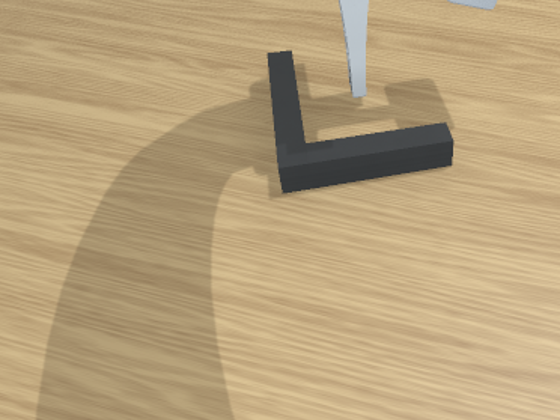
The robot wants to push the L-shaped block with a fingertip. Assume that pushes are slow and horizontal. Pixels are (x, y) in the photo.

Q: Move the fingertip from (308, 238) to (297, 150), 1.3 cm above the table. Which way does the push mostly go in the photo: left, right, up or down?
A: up

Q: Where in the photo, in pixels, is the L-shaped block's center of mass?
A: (325, 131)

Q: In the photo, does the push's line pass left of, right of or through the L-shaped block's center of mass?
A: Left of it

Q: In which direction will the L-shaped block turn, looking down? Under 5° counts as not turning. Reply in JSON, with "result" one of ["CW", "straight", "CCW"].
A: {"result": "CW"}
